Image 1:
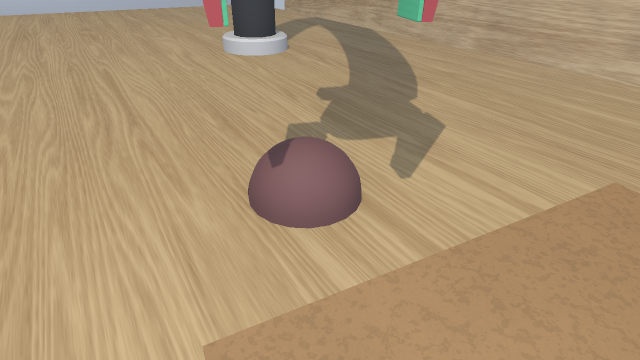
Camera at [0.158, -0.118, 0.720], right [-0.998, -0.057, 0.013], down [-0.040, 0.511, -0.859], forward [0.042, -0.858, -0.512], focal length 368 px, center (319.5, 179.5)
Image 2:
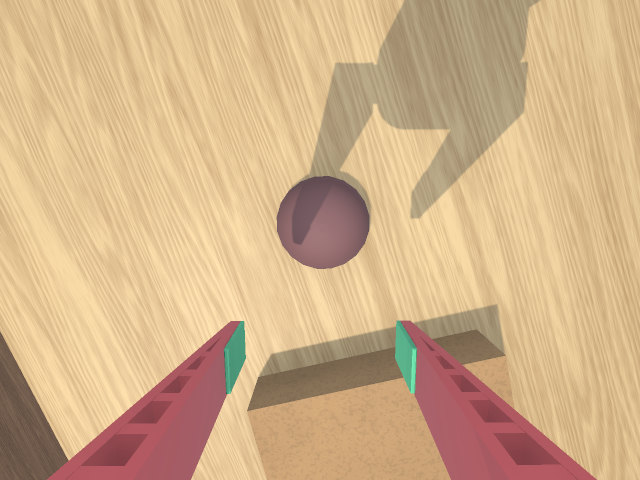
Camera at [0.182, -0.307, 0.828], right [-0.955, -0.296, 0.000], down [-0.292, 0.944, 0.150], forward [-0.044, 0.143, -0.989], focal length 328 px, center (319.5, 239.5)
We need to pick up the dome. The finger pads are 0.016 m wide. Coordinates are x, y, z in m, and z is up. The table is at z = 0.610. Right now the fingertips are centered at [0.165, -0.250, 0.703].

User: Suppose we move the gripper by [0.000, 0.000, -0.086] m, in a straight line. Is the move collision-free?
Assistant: Yes.

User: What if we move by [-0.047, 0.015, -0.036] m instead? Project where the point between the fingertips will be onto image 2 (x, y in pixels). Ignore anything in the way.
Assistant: [397, 359]

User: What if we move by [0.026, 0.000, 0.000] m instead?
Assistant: [258, 321]

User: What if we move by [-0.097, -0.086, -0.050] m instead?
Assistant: [542, 203]

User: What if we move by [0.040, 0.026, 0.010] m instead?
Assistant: [201, 383]

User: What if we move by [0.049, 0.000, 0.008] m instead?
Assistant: [195, 312]

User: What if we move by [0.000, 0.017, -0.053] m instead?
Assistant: [312, 324]

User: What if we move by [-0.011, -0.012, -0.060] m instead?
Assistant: [344, 280]

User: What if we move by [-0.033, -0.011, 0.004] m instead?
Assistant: [409, 342]
